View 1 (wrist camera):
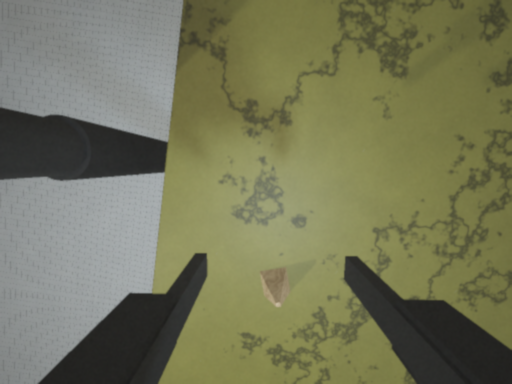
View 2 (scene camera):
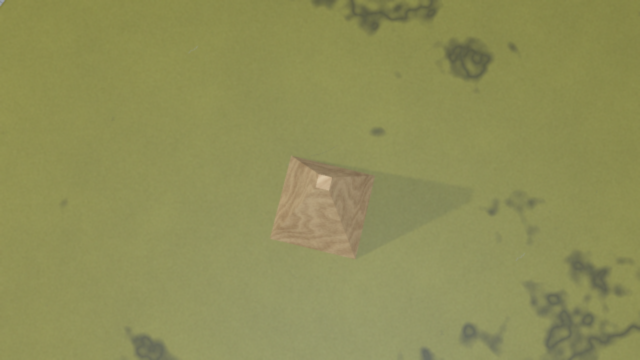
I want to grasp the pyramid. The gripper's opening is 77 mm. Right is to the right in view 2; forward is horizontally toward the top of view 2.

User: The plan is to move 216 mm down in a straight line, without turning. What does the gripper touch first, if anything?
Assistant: The table
